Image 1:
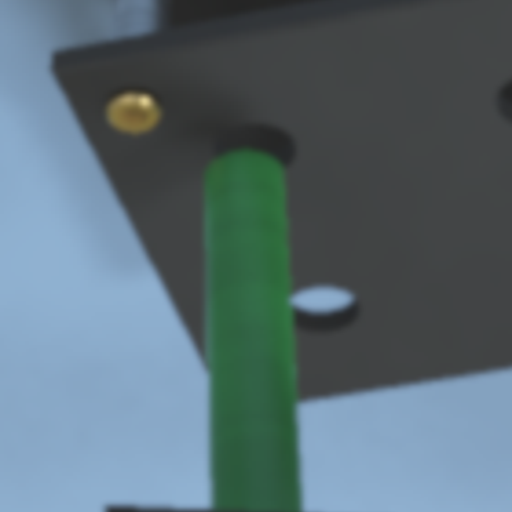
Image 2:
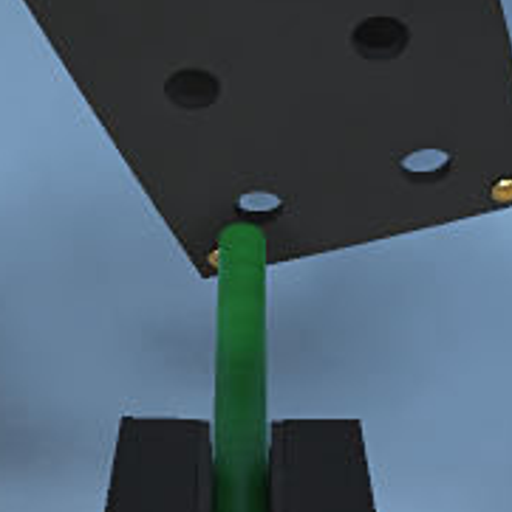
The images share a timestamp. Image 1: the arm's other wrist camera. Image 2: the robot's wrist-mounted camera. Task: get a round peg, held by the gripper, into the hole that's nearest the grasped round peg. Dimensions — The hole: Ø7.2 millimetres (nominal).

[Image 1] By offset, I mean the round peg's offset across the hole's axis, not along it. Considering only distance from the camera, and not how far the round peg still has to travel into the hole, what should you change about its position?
Move it farther from the camera
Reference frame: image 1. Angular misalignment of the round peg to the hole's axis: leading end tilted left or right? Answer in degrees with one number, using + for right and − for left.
-2
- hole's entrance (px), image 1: (254, 150)
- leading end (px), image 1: (243, 167)
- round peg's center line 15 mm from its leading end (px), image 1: (249, 323)
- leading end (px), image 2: (242, 233)
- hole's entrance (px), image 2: (258, 208)
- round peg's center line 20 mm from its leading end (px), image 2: (241, 349)
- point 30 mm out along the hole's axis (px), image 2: (259, 389)
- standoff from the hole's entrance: 3.7 mm
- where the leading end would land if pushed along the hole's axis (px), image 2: (242, 213)
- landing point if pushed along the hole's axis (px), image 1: (244, 132)
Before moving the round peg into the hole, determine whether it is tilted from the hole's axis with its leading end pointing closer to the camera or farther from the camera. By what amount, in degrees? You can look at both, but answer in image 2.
2° farther
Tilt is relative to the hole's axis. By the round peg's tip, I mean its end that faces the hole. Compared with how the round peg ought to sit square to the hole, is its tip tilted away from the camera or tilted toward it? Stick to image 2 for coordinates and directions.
Away from the camera
